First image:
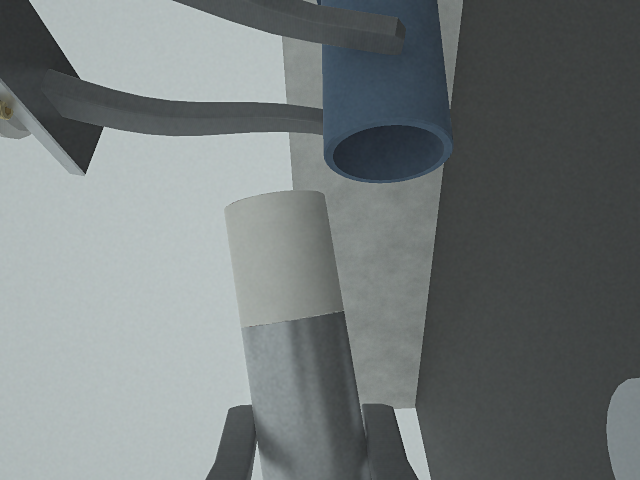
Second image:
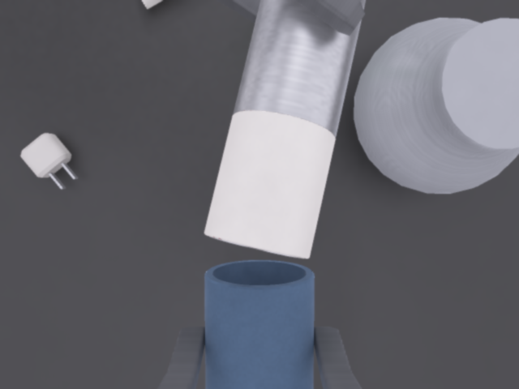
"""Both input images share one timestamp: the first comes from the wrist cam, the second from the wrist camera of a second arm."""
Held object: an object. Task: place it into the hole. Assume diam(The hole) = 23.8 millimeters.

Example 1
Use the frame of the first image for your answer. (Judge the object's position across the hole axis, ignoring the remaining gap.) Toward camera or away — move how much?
2 mm away from the camera.
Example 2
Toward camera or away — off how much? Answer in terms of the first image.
2 mm toward the camera.
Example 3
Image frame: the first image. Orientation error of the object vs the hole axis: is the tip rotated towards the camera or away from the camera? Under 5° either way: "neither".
towards
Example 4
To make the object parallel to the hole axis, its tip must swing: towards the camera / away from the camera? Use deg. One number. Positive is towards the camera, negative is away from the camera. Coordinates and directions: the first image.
-14
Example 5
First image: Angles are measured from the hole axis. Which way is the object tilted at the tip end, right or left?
Left
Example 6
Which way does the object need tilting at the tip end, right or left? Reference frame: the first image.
Right
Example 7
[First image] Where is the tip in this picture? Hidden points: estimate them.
(274, 202)
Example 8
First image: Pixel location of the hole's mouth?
(387, 155)
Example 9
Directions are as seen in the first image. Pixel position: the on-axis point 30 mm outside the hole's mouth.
(396, 290)
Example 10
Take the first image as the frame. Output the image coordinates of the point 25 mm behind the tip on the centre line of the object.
(293, 322)
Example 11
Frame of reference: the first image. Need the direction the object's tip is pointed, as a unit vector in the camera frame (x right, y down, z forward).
[-0.16, -0.98, 0.12]
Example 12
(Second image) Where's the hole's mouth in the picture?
(259, 272)
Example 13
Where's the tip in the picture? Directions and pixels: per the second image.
(256, 247)
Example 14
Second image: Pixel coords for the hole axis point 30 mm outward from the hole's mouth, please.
(259, 154)
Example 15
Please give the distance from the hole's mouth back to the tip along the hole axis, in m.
0.011
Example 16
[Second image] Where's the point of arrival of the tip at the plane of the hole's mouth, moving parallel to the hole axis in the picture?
(256, 303)
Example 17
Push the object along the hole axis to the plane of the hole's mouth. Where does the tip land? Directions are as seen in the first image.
(275, 154)
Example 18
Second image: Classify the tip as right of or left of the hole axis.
left
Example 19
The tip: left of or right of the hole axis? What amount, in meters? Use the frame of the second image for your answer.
0.001 m left
